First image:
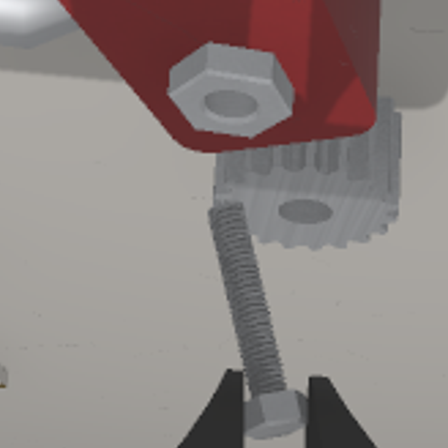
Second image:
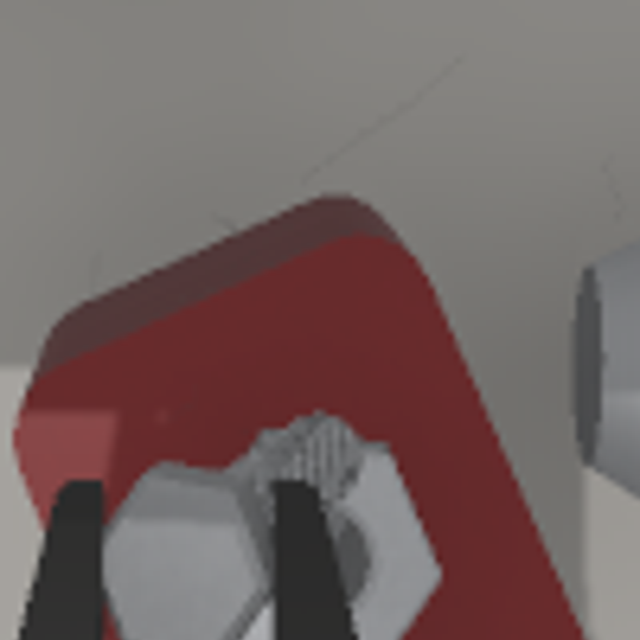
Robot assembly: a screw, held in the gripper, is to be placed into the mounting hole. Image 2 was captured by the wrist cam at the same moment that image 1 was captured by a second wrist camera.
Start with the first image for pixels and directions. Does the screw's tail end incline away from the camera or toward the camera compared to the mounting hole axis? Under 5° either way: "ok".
ok

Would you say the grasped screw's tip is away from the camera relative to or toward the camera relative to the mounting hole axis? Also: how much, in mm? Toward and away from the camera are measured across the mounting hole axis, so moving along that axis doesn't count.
7.8 mm away

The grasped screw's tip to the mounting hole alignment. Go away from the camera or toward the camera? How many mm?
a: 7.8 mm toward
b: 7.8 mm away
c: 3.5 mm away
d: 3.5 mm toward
a
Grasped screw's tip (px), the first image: [225, 208]
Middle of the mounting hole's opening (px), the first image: [230, 107]
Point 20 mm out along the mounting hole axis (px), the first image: [220, 260]
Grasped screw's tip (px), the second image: [322, 457]
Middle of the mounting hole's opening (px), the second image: [317, 562]
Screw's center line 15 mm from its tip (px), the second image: [256, 508]
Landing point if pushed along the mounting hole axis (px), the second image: [313, 427]
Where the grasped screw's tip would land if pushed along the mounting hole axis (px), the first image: [229, 140]
